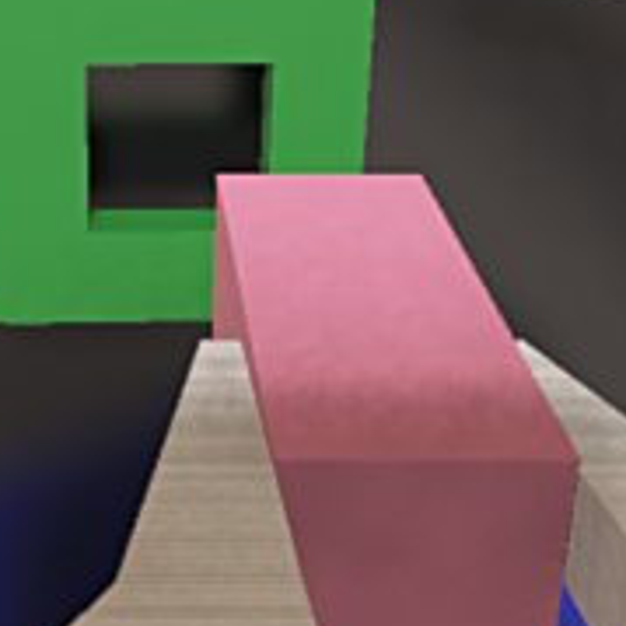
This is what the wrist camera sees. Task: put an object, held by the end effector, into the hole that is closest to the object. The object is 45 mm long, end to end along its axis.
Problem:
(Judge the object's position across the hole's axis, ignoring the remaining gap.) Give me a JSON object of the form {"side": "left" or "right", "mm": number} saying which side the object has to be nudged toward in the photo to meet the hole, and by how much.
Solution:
{"side": "left", "mm": 12}

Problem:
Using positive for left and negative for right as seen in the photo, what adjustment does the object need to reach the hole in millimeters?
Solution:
+12 mm

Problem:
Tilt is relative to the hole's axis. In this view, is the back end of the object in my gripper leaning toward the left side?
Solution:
Yes

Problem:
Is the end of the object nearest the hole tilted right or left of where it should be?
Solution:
right

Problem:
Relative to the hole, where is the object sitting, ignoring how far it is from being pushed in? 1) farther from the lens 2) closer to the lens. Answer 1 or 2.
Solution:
1

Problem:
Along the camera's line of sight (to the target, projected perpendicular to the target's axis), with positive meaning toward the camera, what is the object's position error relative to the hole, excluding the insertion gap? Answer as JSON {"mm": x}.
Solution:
{"mm": -4}
